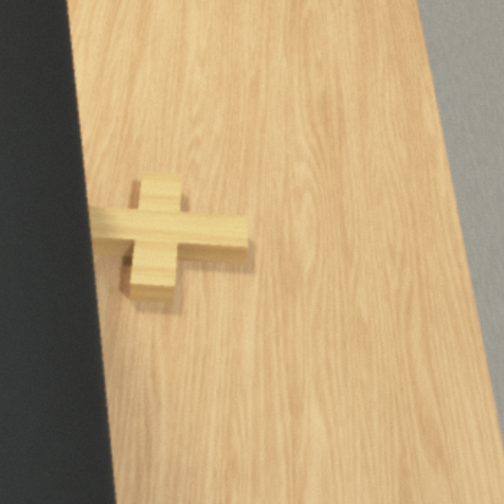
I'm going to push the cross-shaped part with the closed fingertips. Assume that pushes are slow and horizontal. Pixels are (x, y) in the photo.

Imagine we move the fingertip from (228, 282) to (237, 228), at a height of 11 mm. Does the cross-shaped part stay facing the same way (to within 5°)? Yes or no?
No
